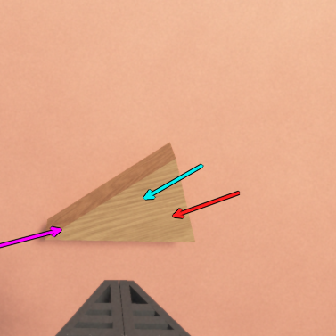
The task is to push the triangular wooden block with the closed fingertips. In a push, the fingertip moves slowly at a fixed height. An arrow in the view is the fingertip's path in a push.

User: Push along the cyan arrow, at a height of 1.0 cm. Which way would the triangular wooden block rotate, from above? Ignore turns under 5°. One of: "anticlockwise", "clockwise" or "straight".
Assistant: straight

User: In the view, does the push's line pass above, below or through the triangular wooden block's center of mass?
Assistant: Through it

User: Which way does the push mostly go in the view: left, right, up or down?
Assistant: left

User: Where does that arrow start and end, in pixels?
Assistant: From [201, 165] to [145, 197]
